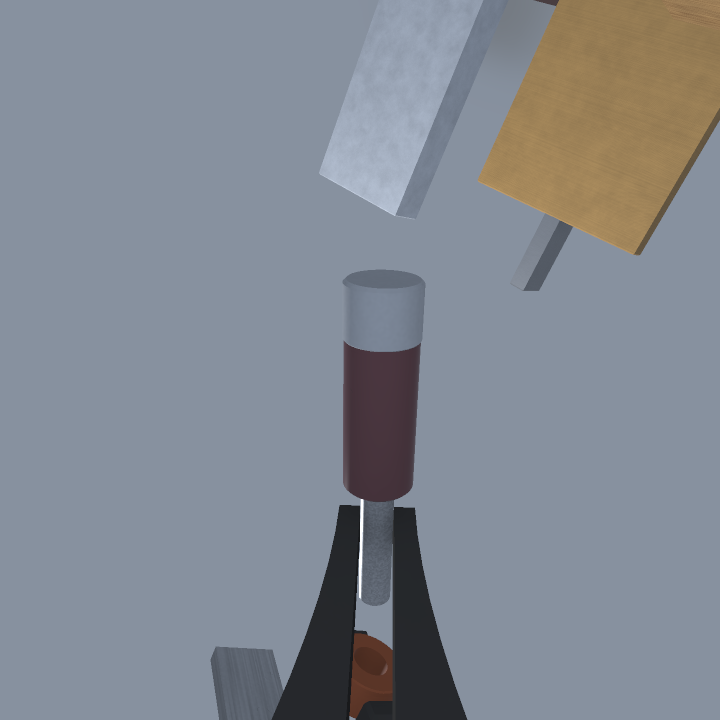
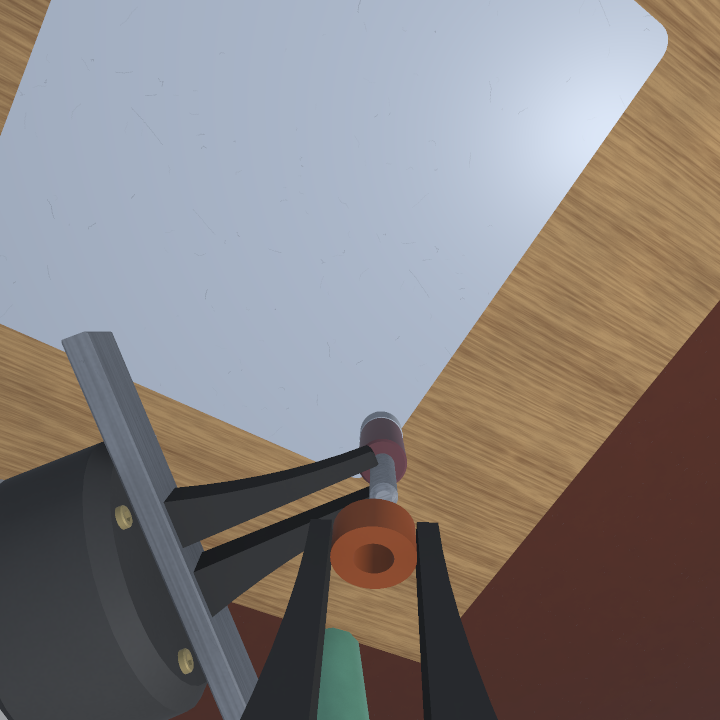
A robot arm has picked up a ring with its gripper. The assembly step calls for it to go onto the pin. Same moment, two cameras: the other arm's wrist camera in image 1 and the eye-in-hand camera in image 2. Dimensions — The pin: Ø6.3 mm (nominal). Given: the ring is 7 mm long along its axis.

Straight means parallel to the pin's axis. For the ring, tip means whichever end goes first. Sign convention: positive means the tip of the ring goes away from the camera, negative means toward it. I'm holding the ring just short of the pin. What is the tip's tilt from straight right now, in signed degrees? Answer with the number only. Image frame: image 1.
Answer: 9
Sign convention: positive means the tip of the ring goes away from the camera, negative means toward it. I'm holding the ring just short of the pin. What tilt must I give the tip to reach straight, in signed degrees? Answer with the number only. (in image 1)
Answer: -9
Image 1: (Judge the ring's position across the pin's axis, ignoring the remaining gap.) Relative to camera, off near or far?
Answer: Near
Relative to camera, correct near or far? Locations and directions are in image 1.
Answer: Far
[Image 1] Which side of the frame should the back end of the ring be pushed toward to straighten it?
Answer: Right
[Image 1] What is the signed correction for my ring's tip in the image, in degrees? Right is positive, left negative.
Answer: -21°
